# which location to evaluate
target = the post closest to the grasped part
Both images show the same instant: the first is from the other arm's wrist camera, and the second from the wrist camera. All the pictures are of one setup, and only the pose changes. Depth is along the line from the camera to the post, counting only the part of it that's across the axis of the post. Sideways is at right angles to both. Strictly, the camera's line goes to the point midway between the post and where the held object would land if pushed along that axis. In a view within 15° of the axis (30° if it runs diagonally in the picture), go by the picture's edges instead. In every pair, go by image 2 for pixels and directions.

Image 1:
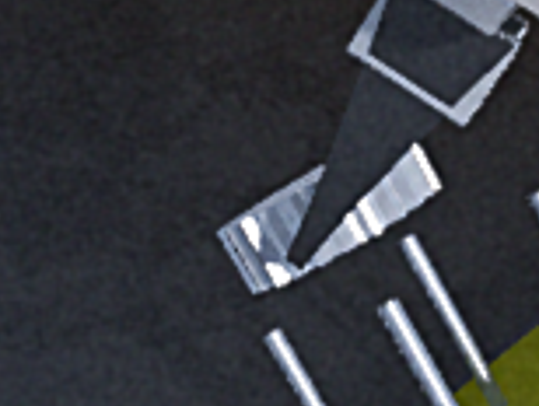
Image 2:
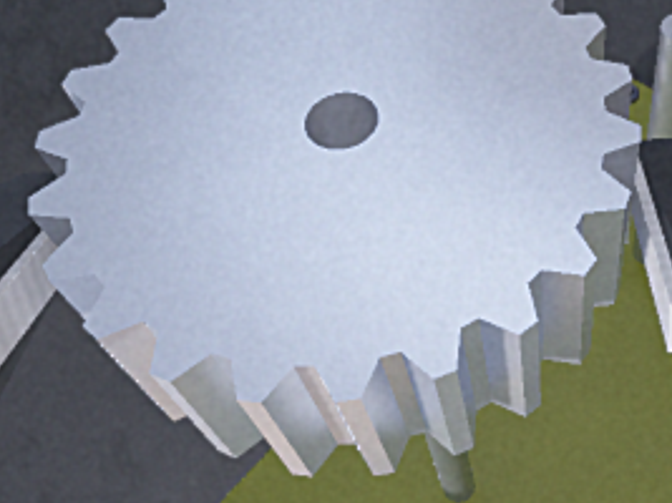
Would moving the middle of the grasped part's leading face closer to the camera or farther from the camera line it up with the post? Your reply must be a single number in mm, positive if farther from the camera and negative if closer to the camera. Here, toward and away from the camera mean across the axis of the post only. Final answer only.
-1.4

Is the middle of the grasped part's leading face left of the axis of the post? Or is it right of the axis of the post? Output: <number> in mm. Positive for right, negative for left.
-0.9

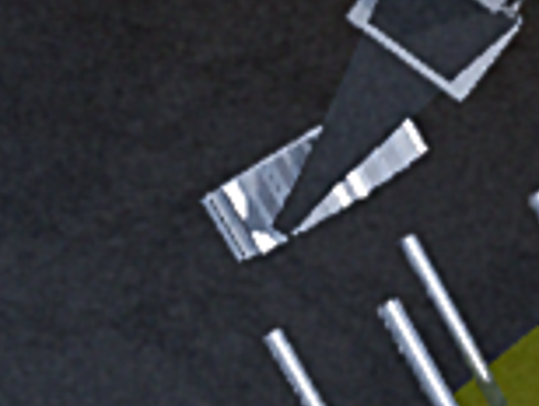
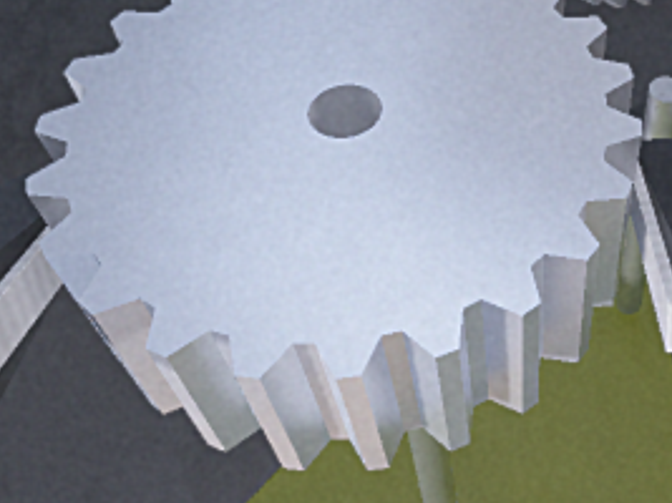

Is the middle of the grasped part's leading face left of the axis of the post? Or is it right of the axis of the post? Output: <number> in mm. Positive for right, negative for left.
-1.9

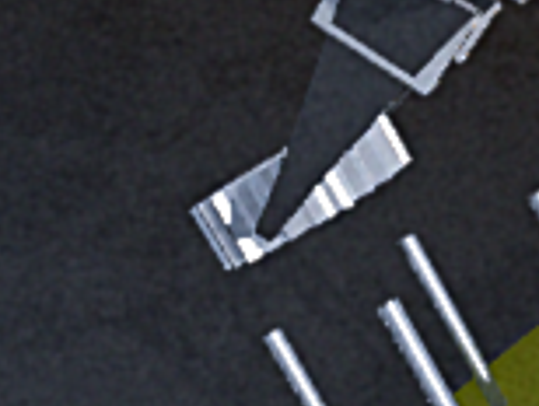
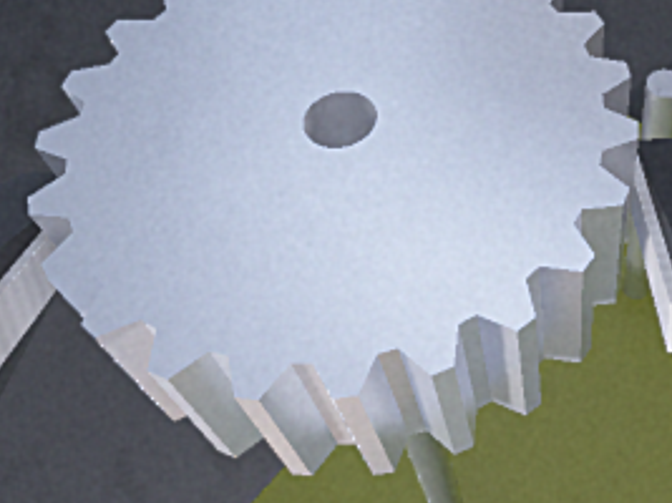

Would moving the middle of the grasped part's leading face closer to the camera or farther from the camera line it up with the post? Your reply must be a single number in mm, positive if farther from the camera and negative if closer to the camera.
-4.3

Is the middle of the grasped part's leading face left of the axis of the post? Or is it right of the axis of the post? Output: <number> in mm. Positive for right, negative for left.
+2.1

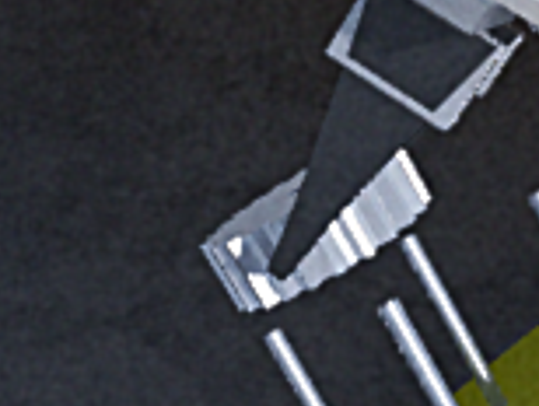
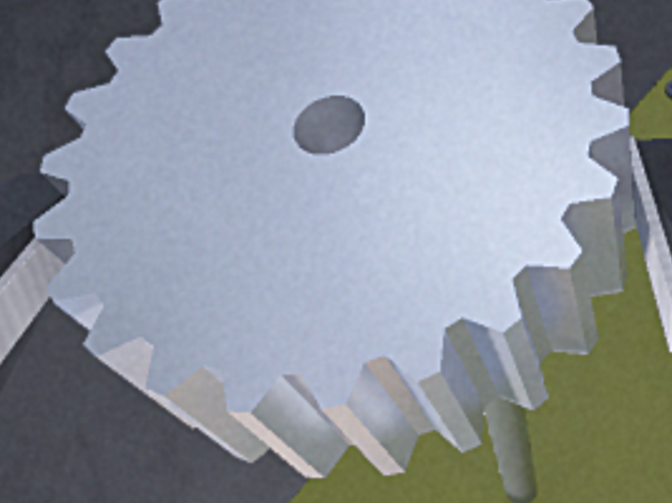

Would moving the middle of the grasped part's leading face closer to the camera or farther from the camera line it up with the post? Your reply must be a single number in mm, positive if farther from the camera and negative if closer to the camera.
-5.3

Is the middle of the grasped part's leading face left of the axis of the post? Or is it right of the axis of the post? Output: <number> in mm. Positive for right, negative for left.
-8.0

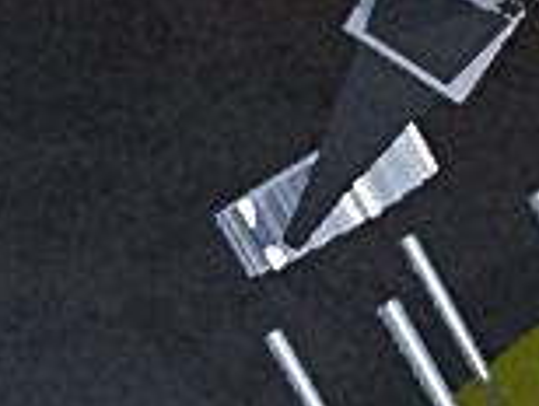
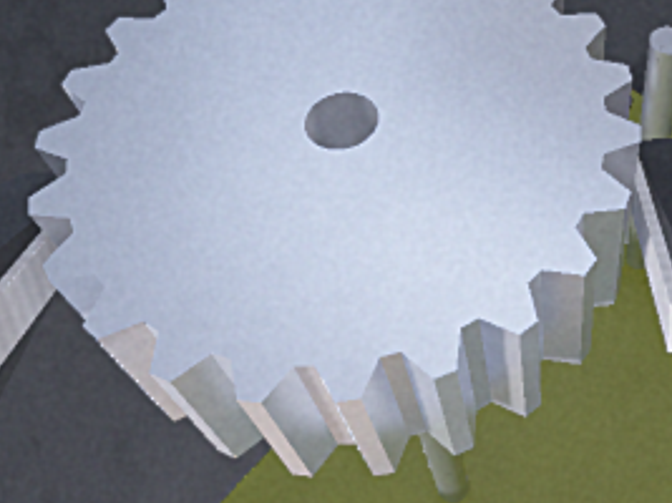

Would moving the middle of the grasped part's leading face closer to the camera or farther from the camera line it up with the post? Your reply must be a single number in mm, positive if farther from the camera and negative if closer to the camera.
0.0

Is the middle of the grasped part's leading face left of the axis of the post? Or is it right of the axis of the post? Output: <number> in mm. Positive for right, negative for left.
0.0

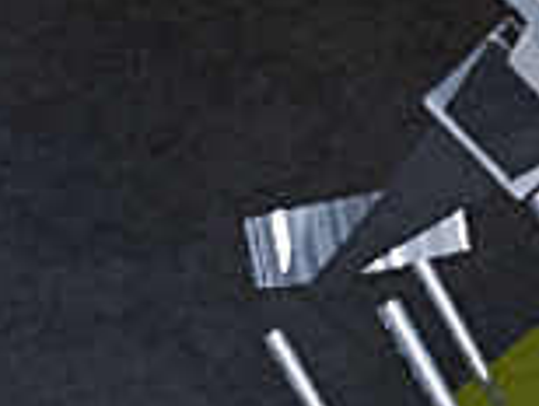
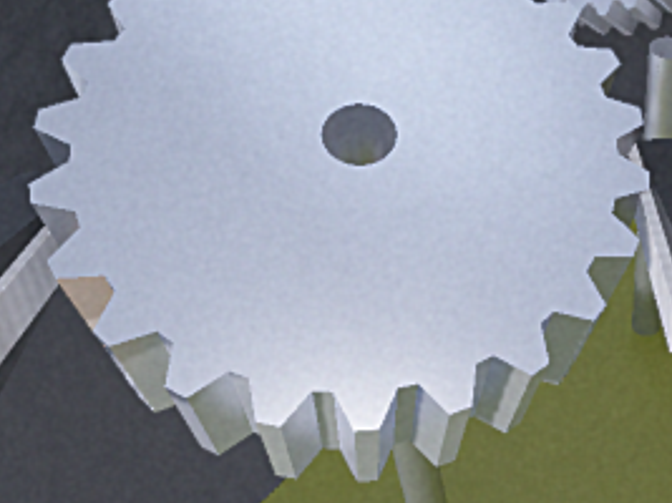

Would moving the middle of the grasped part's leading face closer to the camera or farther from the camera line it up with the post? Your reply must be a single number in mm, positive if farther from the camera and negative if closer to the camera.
-1.2

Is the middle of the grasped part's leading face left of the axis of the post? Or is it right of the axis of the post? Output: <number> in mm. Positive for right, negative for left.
-0.1
